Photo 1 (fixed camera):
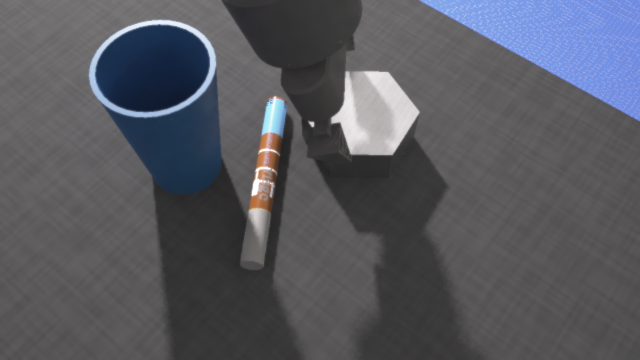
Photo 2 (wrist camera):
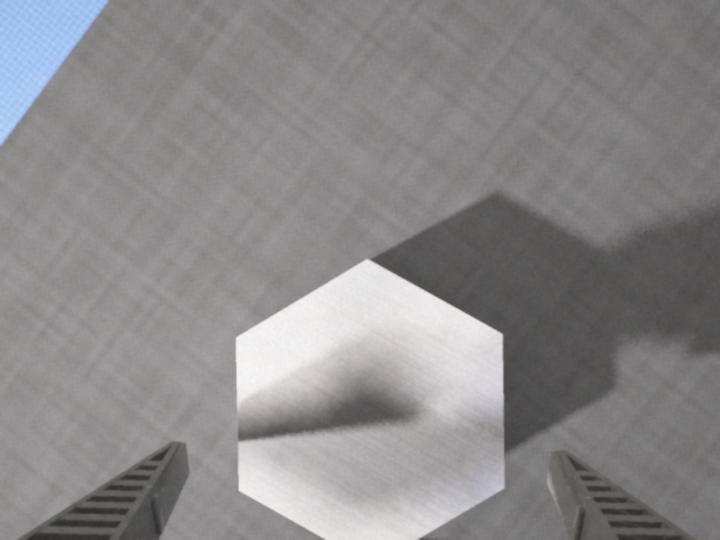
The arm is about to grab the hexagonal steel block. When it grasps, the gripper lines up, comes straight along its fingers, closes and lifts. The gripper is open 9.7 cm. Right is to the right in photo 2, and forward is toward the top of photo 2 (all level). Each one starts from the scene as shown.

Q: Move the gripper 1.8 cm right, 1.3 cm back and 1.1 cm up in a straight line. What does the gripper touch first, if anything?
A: Nothing

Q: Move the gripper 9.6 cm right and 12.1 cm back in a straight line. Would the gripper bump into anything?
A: Yes.

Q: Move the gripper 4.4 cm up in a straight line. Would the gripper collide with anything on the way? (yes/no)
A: no

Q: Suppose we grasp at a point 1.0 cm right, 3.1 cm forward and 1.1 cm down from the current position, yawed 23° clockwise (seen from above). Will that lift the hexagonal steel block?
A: No.

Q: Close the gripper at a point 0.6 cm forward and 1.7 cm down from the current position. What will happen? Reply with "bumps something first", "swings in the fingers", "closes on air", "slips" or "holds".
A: holds

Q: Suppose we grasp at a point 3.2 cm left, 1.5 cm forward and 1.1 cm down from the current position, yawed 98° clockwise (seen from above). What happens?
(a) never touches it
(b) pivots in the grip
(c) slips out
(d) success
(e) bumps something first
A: c

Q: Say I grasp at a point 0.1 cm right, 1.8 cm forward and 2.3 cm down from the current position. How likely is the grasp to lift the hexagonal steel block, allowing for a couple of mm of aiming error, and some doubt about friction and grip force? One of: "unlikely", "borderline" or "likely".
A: likely

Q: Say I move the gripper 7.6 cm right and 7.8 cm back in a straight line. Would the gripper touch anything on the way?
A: Yes.
